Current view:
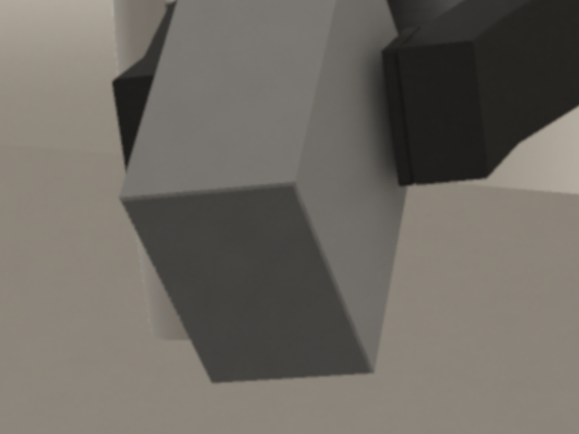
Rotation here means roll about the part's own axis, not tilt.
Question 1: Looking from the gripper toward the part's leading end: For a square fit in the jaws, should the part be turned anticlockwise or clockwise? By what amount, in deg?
anticlockwise, 4°
